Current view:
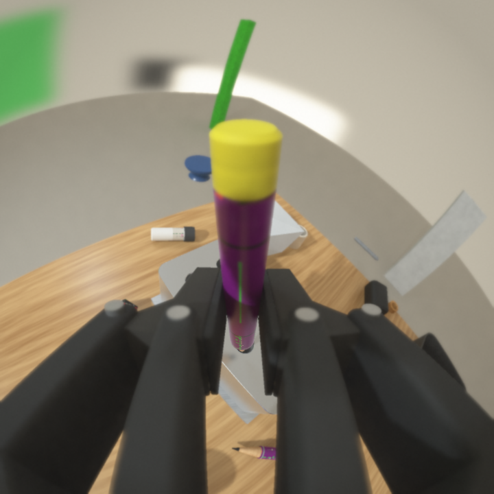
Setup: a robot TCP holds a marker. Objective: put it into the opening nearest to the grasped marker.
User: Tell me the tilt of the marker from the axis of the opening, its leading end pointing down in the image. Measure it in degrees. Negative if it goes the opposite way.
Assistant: 1.3

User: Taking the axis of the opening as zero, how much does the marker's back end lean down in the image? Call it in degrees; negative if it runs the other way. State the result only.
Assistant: -1.3

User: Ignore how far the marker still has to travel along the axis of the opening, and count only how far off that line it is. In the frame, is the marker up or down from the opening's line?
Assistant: It's down from the line in the frame.

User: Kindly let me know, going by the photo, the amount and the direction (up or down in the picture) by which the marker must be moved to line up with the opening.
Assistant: Up, 6.4 mm

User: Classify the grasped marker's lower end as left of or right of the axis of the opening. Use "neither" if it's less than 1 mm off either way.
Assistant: left

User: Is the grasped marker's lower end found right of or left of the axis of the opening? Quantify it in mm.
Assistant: left, 3.7 mm

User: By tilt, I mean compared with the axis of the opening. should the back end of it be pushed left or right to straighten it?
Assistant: right
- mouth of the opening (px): (244, 344)
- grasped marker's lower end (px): (242, 350)
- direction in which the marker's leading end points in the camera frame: [-0.02, 0.68, 0.73]
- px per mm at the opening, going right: 1.6
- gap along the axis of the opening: 7.2 mm
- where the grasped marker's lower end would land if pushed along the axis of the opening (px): (238, 353)
